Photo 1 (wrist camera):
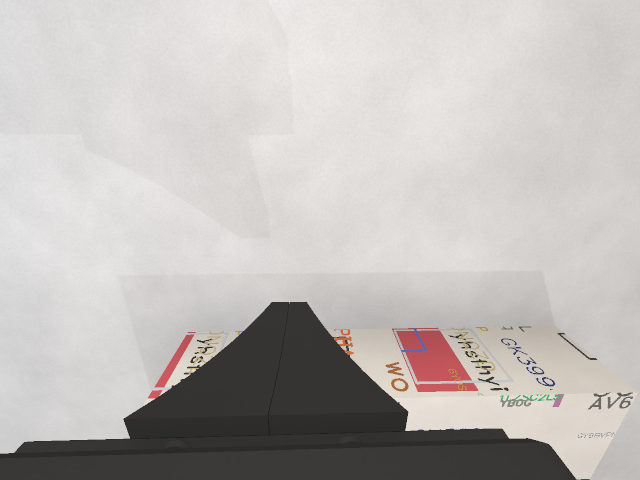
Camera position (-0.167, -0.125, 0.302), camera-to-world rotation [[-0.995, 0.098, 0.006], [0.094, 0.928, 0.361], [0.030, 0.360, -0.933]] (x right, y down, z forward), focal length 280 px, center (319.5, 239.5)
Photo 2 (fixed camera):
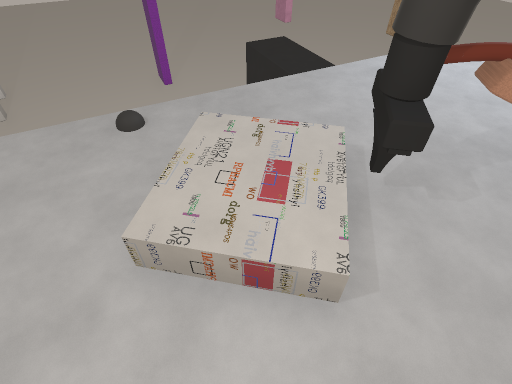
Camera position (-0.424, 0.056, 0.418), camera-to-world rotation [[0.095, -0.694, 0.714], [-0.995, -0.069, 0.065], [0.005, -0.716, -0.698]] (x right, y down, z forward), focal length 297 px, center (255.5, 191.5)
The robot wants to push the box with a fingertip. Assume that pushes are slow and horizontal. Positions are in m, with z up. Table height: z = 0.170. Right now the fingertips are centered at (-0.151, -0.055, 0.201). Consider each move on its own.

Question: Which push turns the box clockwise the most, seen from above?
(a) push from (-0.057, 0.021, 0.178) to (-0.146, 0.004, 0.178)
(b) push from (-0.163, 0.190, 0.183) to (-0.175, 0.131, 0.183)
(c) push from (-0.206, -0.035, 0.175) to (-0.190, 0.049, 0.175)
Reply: (a)

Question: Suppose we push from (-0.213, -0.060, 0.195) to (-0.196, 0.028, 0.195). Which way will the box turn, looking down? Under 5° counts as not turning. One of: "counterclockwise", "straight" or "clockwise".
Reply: straight

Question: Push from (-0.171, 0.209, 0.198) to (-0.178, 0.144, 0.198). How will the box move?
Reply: It slides along with almost no turn.

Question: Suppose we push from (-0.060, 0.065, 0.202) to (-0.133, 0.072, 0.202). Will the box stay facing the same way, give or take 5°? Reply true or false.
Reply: true

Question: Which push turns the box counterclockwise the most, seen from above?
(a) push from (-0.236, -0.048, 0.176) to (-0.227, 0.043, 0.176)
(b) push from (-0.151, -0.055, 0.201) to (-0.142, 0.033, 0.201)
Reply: (b)
